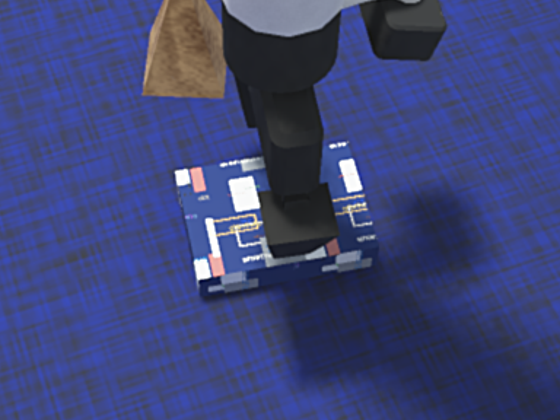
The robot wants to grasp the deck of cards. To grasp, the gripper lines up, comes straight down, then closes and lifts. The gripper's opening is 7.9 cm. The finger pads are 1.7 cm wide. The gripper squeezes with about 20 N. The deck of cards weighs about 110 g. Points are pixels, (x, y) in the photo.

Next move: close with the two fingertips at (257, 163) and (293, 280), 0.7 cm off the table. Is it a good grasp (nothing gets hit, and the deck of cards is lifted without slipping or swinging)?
Yes.
